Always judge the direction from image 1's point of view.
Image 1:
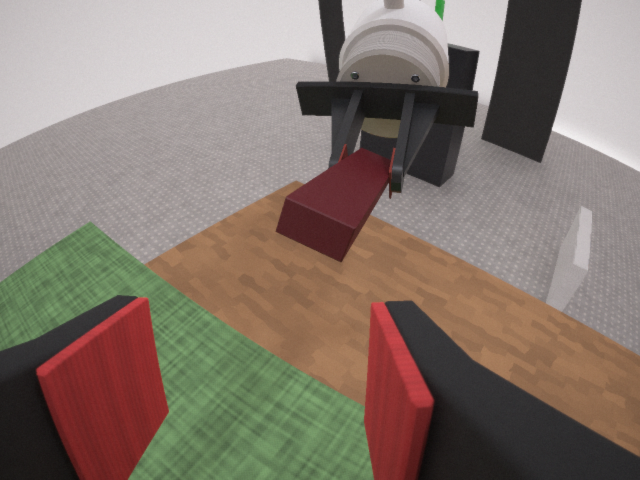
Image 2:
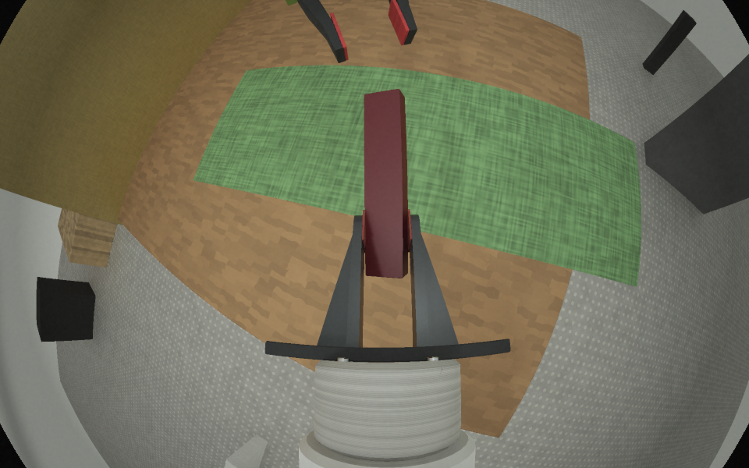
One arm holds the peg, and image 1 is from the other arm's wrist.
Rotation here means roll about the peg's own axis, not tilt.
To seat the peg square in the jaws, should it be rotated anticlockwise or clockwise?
anticlockwise
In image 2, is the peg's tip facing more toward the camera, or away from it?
away
